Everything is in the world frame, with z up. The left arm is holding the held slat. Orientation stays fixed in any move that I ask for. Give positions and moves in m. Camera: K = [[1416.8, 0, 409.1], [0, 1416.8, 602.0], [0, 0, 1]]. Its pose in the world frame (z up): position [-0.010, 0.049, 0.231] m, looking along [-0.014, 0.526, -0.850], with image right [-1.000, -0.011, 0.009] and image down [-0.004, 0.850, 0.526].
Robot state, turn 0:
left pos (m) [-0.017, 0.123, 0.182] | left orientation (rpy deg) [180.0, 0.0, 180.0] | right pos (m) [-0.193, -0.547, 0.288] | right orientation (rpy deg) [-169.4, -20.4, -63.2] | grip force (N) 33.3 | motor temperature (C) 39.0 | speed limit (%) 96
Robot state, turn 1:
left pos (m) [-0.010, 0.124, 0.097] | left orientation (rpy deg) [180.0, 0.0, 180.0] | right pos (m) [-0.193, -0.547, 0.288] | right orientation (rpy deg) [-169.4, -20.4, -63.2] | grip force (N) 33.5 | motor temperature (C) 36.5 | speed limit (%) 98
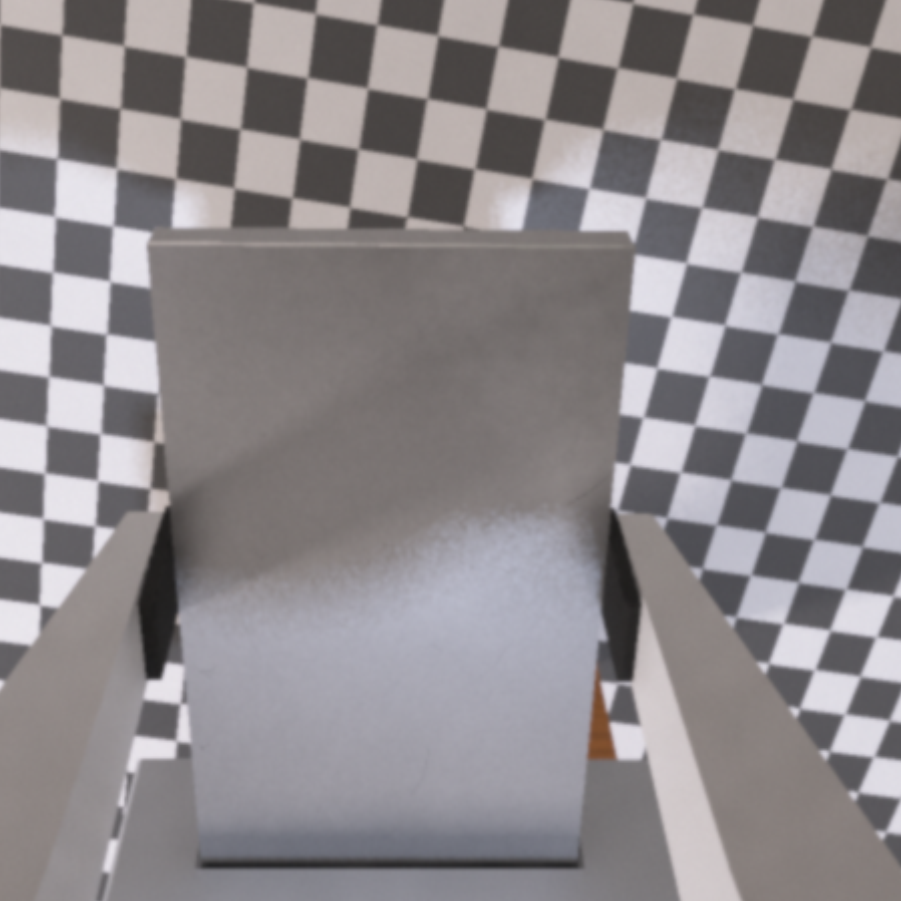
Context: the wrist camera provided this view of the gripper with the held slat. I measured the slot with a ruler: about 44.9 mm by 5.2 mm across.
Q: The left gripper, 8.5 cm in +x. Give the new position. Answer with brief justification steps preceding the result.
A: Now at [-0.010, 0.124, 0.097]
Move by [0.085, 0.000, 0.000]
x: -0.010 + 0.085 = 0.075
y: 0.124 + 0.000 = 0.124
z: 0.097 + 0.000 = 0.097
Final answer: [0.075, 0.124, 0.097]
